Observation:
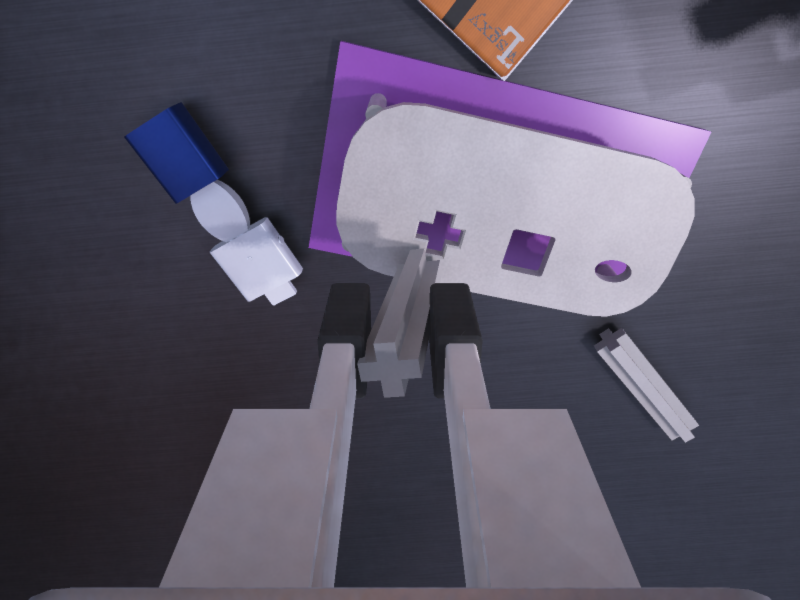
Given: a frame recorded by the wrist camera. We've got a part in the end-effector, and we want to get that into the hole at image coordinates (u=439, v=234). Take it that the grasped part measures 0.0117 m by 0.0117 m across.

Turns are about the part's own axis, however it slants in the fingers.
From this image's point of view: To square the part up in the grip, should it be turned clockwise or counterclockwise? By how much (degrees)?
clockwise, 9.2°

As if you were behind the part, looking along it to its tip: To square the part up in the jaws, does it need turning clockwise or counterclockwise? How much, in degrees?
clockwise, 9.2°
